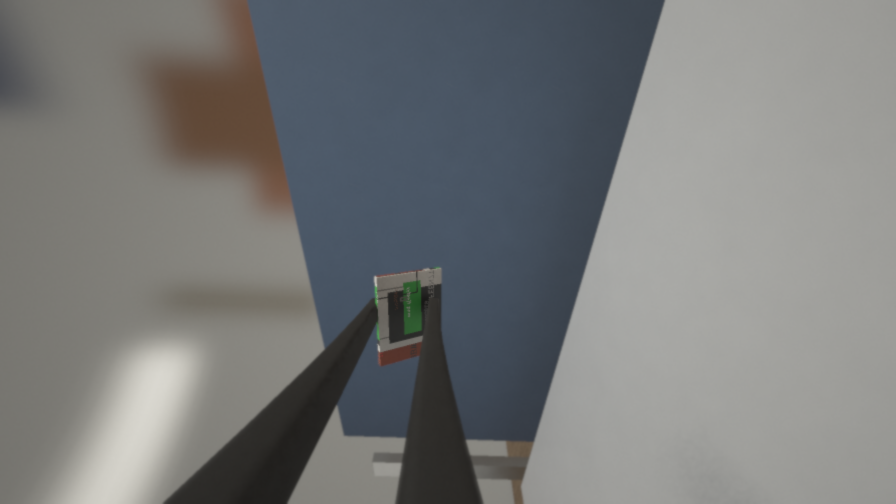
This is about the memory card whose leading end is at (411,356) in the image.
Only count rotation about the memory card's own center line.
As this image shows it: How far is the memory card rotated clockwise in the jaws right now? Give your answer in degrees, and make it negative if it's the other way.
-30.0
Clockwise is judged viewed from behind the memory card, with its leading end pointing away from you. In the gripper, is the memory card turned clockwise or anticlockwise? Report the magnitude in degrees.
Anticlockwise, 30.0°
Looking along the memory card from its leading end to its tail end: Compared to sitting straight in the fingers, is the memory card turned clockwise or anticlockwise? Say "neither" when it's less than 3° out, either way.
Clockwise
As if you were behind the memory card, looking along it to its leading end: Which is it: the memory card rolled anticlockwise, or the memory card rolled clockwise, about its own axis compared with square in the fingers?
Anticlockwise
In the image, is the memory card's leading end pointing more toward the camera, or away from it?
Away
